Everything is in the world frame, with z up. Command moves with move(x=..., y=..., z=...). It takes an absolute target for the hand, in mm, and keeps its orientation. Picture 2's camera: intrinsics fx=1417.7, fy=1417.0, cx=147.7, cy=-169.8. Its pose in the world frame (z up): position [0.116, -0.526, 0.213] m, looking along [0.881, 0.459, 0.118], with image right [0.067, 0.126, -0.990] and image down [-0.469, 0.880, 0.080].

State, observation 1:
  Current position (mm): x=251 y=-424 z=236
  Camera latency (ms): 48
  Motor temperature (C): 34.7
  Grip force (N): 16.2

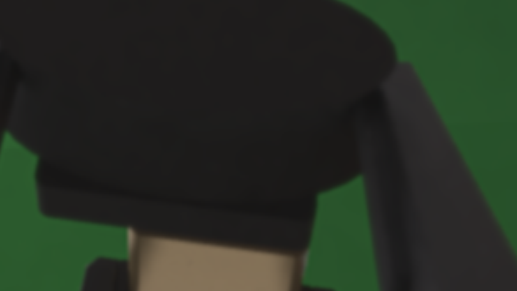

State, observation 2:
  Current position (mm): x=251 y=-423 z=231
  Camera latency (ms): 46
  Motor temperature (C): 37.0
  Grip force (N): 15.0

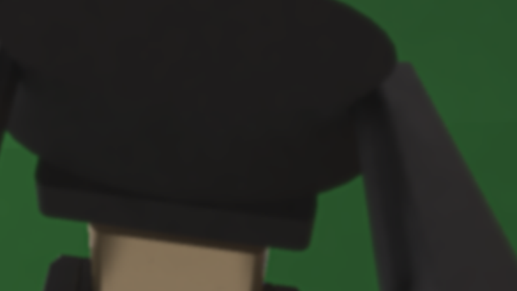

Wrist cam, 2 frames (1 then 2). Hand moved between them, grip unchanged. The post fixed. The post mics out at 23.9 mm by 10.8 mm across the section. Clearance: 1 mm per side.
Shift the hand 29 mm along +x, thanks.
move(x=280, y=-423, z=231)

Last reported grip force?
15.0 N
